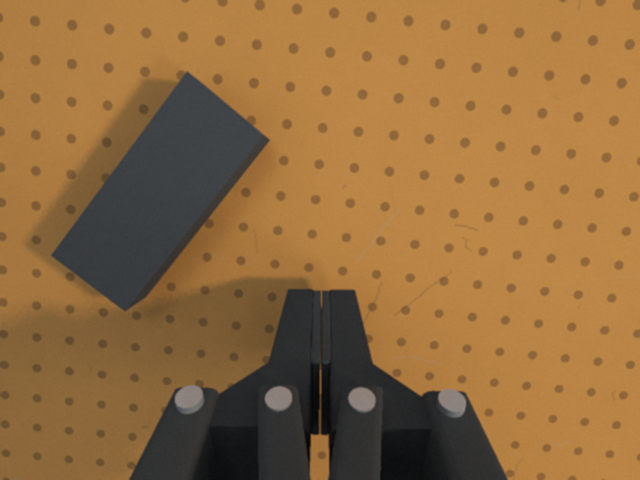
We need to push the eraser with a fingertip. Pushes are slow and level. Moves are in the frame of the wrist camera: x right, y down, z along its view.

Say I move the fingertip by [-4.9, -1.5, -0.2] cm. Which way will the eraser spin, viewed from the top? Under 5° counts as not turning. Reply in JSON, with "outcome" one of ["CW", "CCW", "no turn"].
{"outcome": "CW"}

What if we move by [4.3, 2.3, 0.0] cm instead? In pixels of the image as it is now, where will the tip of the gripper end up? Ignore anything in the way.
[486, 414]

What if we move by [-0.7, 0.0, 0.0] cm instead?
[293, 325]
